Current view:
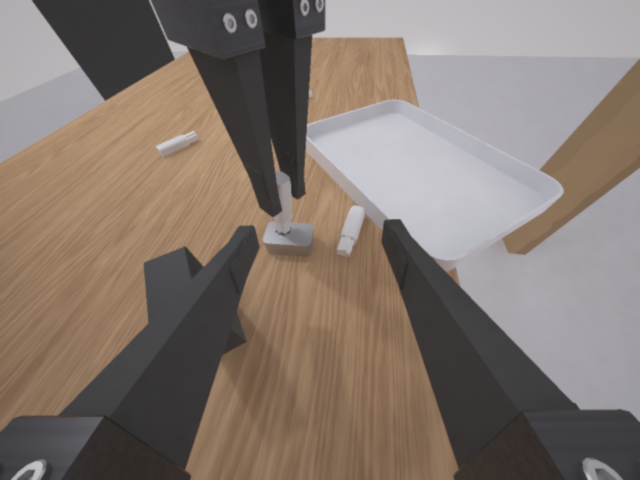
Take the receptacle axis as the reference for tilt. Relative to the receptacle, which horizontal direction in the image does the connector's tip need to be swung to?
Right
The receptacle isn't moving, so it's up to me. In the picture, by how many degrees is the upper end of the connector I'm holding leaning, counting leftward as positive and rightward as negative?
-6.4°
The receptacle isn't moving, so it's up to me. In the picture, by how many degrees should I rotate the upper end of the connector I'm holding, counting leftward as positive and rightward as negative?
6.4°
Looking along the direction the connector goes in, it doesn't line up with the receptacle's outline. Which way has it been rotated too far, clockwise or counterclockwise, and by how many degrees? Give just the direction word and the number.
clockwise 37.4
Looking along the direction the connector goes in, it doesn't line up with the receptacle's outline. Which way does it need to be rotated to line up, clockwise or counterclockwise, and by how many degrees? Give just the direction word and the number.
counterclockwise 37.4
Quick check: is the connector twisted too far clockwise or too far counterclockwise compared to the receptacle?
clockwise
